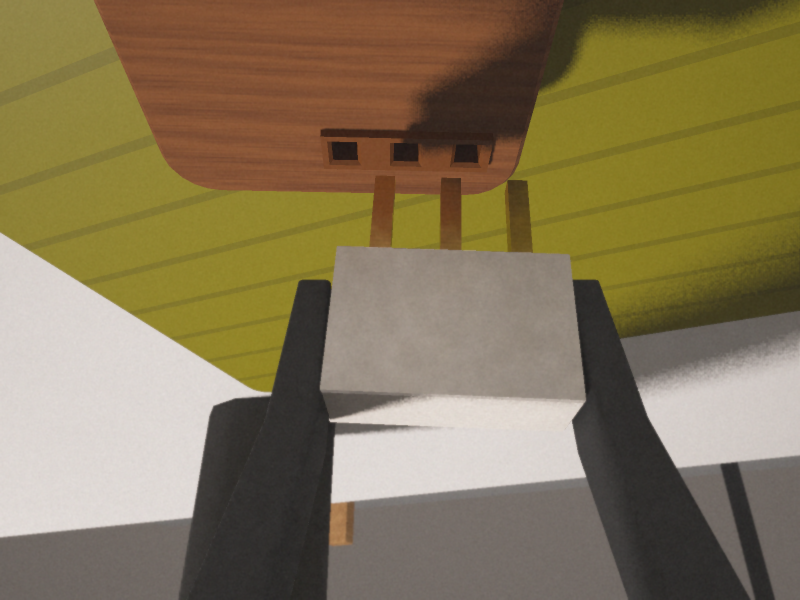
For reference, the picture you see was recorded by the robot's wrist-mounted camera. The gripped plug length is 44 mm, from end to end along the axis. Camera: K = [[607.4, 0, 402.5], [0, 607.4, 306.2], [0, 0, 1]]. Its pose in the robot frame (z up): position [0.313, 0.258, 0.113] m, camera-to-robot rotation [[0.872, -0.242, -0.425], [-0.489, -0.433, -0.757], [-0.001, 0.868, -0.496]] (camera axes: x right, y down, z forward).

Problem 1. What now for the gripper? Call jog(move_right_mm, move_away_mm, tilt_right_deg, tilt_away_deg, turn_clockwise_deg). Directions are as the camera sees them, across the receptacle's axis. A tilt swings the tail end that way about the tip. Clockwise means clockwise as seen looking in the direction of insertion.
jog(-8.2, 1.8, 2, 0, 2)

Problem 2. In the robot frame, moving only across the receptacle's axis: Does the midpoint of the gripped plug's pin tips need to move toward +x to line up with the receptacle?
No

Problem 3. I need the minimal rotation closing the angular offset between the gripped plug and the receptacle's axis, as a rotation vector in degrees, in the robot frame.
[1, 2, 0]

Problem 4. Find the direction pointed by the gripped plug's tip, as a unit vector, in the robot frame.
[0.04, -0.02, -1.00]

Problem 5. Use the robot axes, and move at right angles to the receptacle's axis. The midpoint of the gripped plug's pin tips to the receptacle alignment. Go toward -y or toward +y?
+y
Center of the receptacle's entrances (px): (406,155)
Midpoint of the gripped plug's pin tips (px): (450,184)
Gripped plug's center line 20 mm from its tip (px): (450,275)
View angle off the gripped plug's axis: 49 degrees
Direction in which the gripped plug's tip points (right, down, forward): [0.04, -0.87, 0.50]
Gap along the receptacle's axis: 9.4 mm
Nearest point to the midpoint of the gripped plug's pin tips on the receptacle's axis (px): (406,192)
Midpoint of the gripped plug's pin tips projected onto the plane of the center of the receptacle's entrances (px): (448,147)
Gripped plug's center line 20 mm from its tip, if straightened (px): (455,276)
